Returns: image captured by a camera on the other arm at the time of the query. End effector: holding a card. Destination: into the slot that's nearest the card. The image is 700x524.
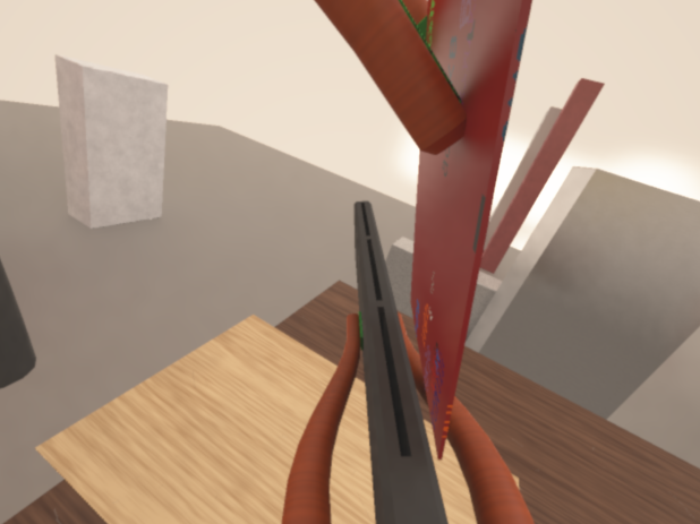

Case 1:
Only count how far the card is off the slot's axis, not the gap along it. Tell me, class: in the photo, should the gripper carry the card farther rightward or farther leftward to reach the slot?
It should carry it farther leftward.
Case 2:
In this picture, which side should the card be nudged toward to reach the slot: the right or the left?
It should be nudged toward the left.
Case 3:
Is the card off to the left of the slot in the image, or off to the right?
It's off to the right.
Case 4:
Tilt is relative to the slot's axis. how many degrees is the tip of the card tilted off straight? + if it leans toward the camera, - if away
-4°
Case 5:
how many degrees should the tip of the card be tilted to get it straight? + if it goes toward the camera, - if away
+4°
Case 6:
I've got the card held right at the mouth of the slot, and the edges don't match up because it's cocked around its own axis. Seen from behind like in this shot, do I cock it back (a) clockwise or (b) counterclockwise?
b
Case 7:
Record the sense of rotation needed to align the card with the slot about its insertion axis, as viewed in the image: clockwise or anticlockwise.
anticlockwise
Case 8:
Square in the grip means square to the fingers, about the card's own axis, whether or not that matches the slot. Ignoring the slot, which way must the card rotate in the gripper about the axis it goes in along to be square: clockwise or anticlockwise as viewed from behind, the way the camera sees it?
clockwise
